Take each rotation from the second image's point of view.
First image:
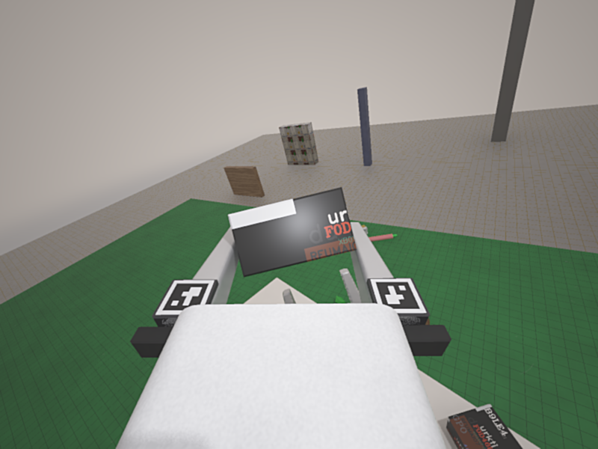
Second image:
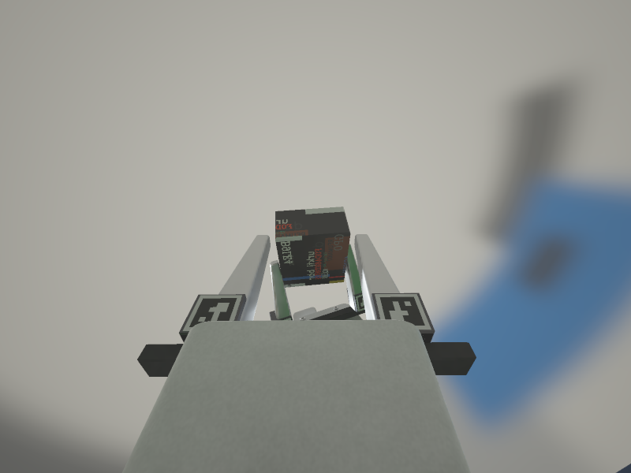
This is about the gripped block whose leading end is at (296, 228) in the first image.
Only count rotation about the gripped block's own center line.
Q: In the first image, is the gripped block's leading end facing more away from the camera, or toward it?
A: away
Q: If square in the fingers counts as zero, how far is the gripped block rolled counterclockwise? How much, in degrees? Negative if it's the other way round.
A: -13
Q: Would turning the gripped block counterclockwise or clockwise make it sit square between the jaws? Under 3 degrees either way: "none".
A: counterclockwise
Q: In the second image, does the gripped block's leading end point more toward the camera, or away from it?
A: toward
